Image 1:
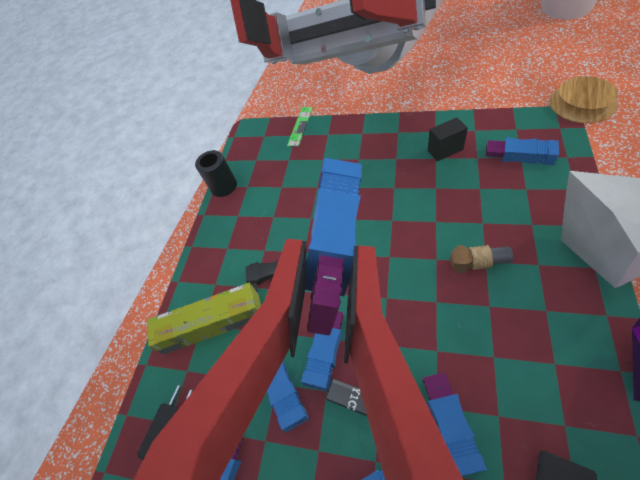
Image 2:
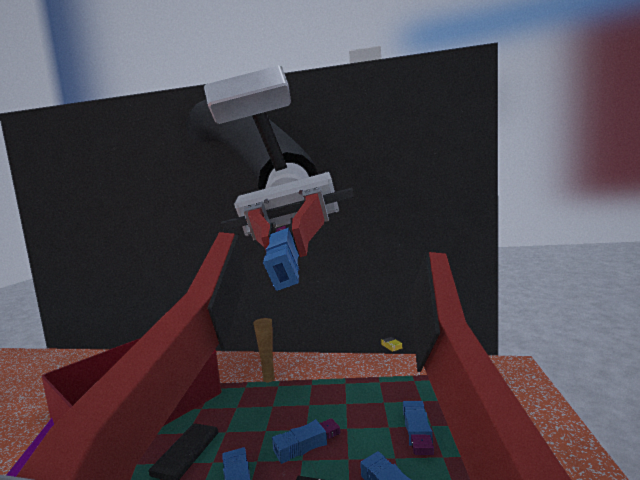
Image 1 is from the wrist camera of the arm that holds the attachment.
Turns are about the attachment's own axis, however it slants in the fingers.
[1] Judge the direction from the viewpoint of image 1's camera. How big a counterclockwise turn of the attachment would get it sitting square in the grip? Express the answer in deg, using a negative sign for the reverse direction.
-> 6
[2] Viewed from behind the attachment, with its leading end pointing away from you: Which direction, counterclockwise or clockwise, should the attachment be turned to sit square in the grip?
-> counterclockwise
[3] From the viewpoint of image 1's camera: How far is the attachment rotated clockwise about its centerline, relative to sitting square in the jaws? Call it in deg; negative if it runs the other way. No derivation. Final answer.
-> 6
